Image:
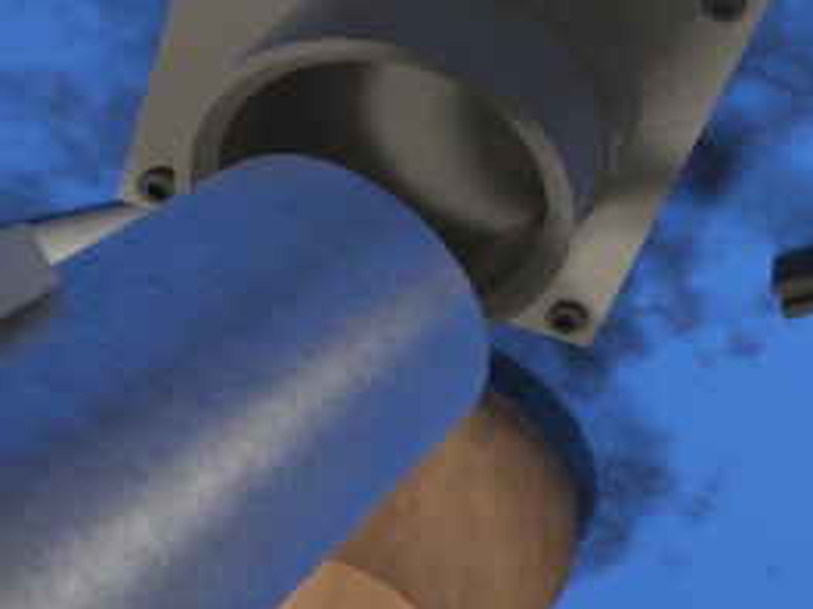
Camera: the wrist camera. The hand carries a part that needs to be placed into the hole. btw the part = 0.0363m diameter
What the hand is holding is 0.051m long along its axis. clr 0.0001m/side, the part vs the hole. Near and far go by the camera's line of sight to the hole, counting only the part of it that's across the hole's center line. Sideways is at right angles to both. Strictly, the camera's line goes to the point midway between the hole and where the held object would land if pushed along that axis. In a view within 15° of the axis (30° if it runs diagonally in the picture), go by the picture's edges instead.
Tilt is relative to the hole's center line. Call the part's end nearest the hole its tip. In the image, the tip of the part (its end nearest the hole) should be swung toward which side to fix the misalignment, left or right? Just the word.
left
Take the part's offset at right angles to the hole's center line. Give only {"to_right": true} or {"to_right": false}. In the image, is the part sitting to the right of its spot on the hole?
{"to_right": true}
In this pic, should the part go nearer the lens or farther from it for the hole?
Nearer
